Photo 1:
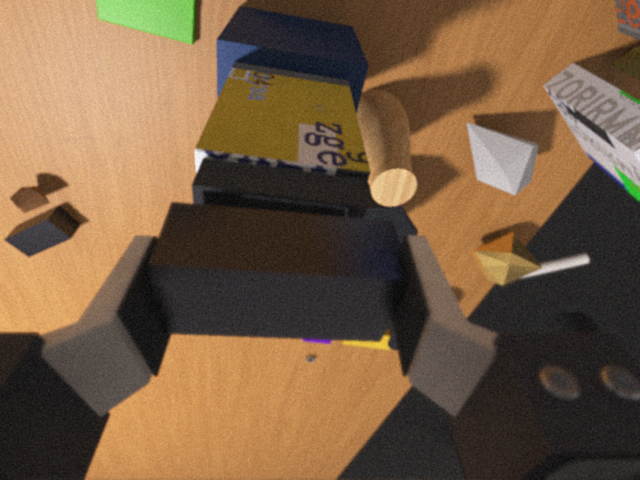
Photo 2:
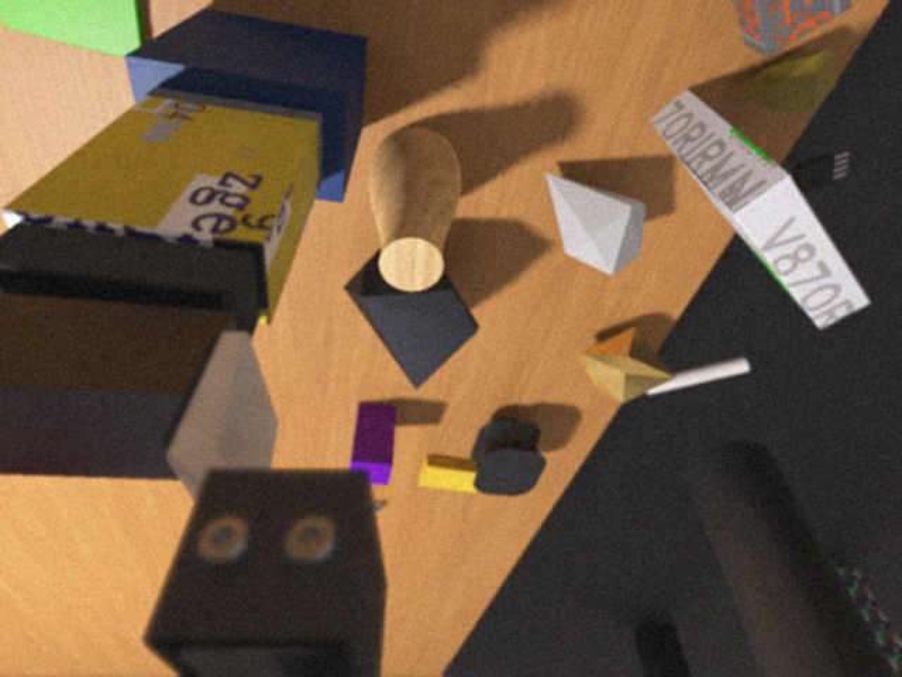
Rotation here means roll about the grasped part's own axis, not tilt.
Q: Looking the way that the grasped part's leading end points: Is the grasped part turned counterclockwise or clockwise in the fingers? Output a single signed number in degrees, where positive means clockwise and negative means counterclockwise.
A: +9

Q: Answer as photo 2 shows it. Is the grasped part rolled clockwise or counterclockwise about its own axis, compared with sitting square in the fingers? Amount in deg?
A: Clockwise, 9°

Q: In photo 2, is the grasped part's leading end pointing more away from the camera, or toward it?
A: Away
